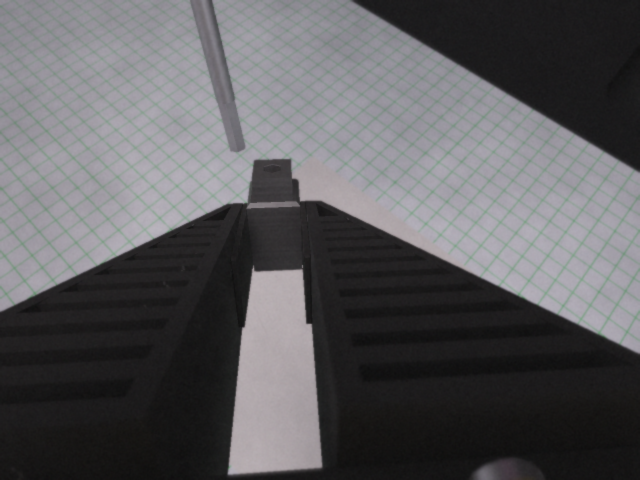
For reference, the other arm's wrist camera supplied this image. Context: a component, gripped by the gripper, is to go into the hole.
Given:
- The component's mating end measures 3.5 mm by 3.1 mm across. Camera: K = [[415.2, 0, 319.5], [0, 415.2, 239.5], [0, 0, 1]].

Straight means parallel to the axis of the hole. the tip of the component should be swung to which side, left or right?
left

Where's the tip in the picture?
(238, 148)

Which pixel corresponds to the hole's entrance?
(272, 168)

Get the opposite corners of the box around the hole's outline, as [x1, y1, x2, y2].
[264, 164, 280, 172]

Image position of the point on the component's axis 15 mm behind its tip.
(219, 73)

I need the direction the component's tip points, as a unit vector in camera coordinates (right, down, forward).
[0.10, 0.77, 0.63]

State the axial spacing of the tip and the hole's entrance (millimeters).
4

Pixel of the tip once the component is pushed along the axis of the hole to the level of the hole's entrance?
(240, 168)

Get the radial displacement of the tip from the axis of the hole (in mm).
7

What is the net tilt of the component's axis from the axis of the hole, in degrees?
7
